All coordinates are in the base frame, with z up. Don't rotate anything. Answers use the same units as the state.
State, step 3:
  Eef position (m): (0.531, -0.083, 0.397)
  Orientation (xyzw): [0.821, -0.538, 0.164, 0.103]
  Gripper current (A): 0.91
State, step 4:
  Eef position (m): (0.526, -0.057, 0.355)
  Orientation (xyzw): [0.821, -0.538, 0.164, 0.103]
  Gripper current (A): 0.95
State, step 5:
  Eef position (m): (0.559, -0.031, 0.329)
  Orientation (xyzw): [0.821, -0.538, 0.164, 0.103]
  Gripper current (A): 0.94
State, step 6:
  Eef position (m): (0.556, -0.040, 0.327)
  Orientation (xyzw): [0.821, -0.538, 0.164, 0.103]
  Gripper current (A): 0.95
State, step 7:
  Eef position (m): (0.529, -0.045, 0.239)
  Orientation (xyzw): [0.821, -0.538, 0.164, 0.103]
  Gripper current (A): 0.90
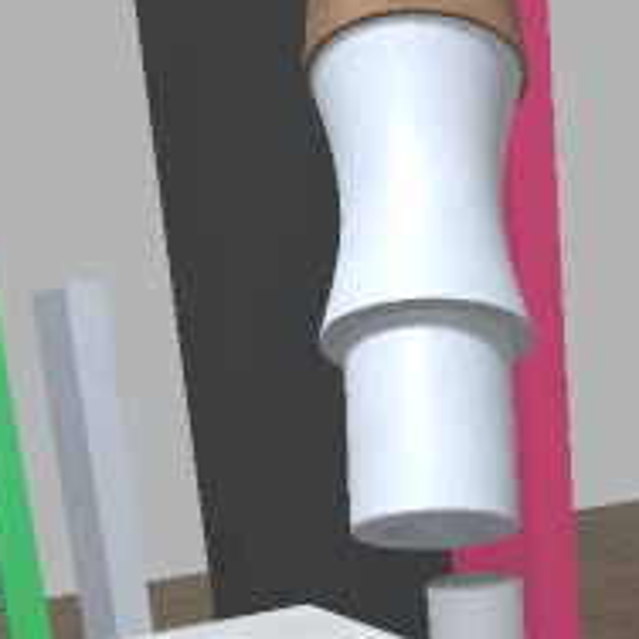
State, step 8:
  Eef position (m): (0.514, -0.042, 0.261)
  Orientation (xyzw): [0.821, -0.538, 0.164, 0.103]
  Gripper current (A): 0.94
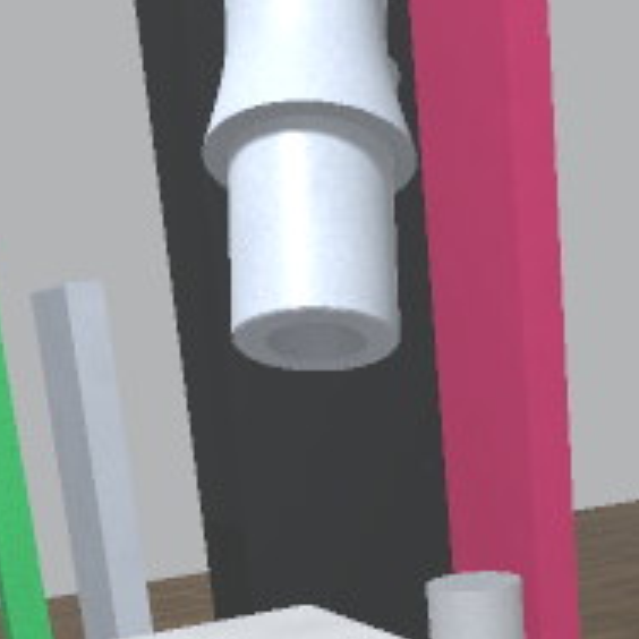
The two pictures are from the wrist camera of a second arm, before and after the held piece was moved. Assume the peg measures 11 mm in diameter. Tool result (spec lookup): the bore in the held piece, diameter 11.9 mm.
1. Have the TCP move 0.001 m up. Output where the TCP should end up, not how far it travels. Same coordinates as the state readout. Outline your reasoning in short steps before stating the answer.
Now at (0.514, -0.042, 0.261)
Move by (0.000, 0.000, 0.001)
x: 0.514 + 0.000 = 0.514
y: -0.042 + 0.000 = -0.042
z: 0.261 + 0.001 = 0.262
Final answer: (0.514, -0.042, 0.262)
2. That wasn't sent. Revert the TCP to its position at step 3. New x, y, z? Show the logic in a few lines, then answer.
Now at (0.514, -0.042, 0.261)
Move by (0.017, -0.041, 0.136)
x: 0.514 + 0.017 = 0.531
y: -0.042 - 0.041 = -0.083
z: 0.261 + 0.136 = 0.397
Final answer: (0.531, -0.083, 0.397)
